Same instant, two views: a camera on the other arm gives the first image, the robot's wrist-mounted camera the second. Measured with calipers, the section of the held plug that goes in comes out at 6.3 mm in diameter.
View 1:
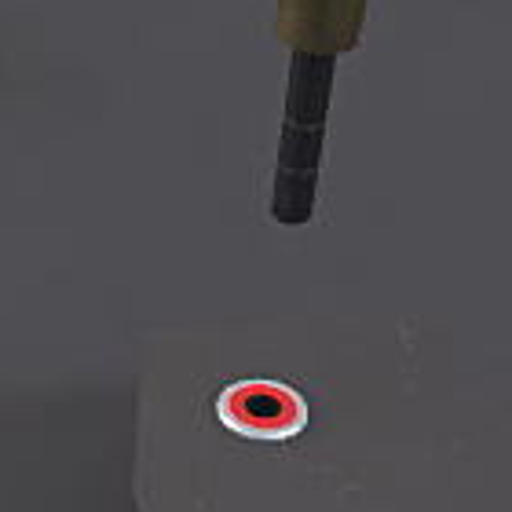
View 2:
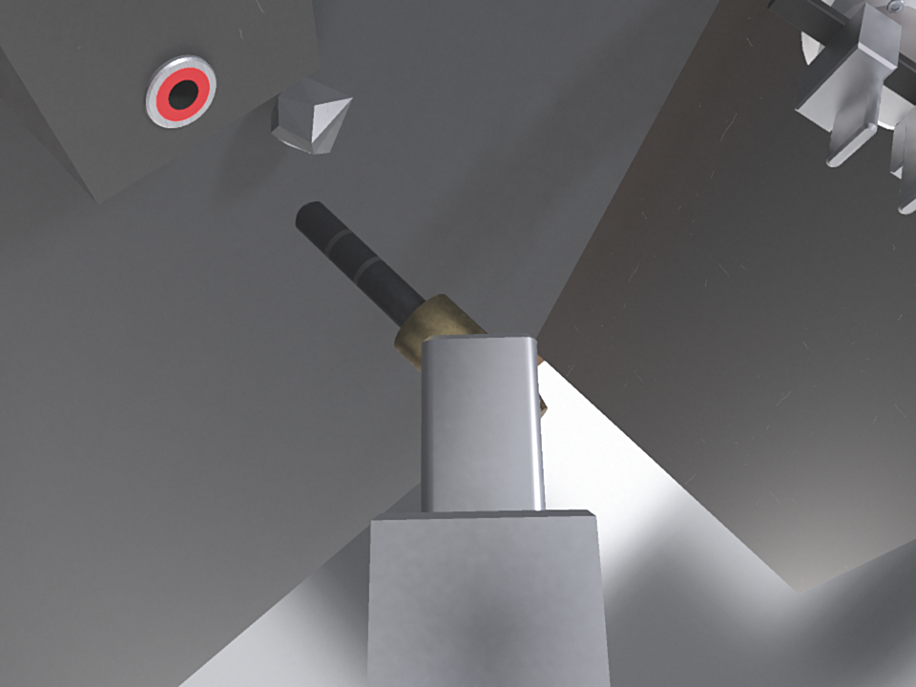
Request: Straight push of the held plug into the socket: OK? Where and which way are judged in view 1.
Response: Yes. It's lined up and straight, so push it straight in.
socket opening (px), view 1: [263, 406]
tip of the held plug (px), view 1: [290, 217]
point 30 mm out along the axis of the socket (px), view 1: [285, 254]
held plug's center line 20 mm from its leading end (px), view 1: [308, 97]
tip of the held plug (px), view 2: [305, 212]
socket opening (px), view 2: [183, 94]
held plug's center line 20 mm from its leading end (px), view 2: [381, 283]
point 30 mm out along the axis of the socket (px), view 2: [282, 189]
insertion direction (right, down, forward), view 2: [-0.70, -0.66, 0.27]
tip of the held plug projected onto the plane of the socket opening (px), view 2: [183, 94]
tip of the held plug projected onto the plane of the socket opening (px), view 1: [263, 406]
